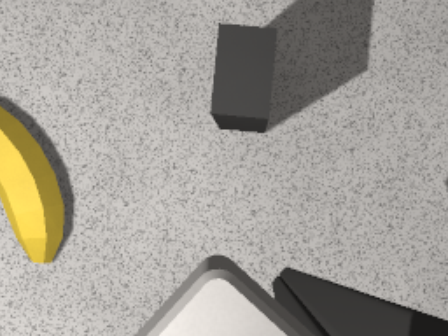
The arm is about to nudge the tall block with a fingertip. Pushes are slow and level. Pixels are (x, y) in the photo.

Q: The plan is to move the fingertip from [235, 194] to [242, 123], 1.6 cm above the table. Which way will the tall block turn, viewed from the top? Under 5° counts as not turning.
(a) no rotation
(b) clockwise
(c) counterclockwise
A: a
